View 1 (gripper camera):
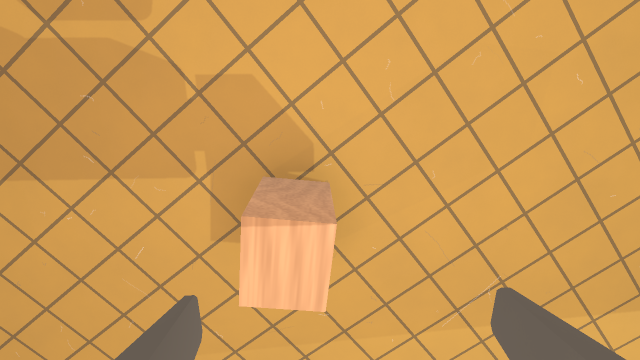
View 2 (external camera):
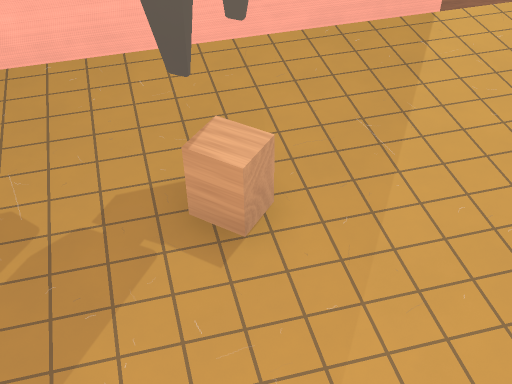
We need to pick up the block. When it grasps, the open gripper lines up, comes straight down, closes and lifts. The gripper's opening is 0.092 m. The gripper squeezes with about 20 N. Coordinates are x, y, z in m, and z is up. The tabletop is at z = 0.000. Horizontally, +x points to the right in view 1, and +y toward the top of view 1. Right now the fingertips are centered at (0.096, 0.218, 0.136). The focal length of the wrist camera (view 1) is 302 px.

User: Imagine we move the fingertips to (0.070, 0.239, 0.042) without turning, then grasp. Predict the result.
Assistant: The fingers miss it, and close on air.

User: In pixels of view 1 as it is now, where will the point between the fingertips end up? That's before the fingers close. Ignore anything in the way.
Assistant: (287, 169)

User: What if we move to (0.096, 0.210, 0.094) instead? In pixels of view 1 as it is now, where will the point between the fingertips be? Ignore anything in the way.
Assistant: (338, 261)

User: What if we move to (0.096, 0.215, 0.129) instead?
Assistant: (345, 304)

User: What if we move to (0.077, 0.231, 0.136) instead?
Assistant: (286, 276)

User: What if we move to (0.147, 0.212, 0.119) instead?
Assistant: (479, 290)

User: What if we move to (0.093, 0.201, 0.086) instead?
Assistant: (329, 269)

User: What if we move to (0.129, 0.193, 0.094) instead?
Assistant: (406, 290)
